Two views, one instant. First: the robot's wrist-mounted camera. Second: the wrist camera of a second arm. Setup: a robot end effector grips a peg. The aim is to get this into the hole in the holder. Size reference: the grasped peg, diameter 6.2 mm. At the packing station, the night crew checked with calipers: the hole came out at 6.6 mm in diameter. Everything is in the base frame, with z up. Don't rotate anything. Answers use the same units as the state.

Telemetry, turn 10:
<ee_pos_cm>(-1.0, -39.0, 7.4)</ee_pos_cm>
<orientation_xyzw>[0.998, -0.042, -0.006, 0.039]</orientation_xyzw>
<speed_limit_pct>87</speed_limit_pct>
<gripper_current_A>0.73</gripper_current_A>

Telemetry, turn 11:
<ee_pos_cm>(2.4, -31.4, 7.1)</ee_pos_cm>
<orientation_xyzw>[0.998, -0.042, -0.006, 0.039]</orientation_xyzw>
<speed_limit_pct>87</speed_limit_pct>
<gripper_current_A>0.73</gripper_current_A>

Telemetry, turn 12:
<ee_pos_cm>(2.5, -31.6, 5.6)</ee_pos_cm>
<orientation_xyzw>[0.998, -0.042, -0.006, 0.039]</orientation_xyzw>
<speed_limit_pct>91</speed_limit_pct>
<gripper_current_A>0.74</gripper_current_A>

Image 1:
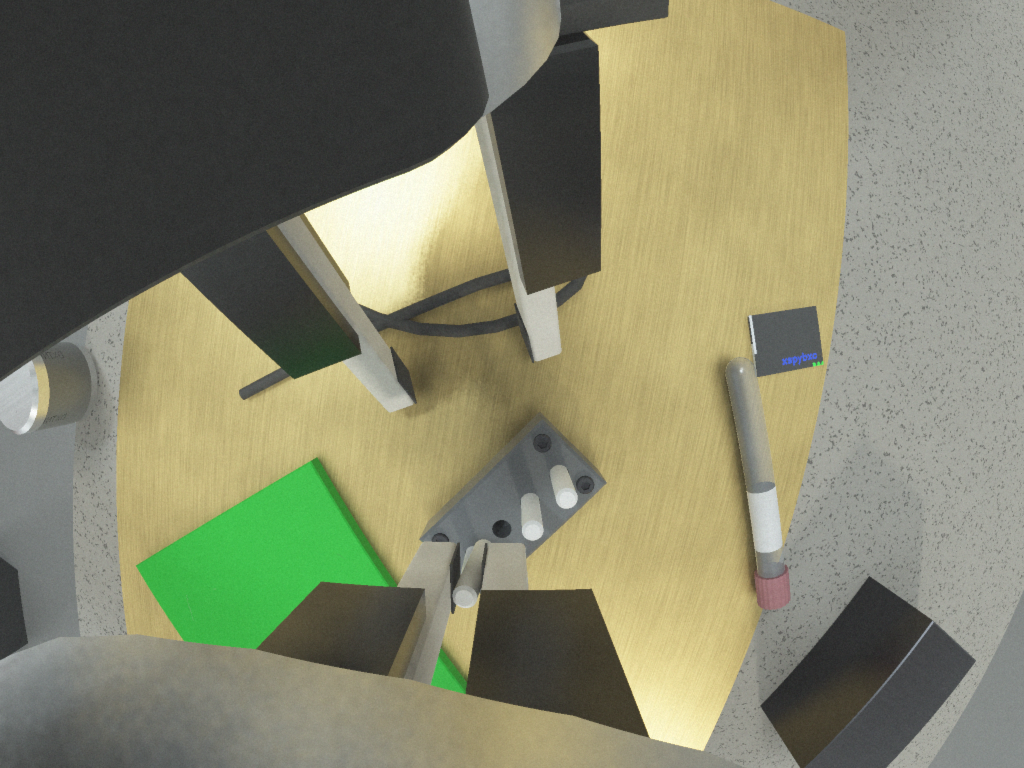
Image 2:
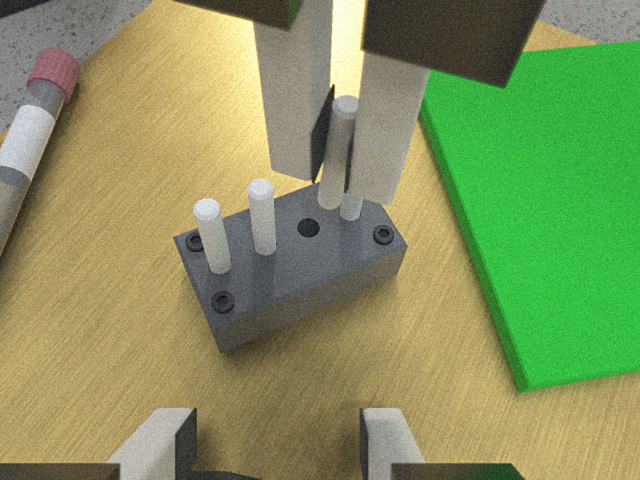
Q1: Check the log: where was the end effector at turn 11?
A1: (2.4, -31.4, 7.1)

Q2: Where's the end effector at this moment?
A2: (2.5, -31.6, 5.6)
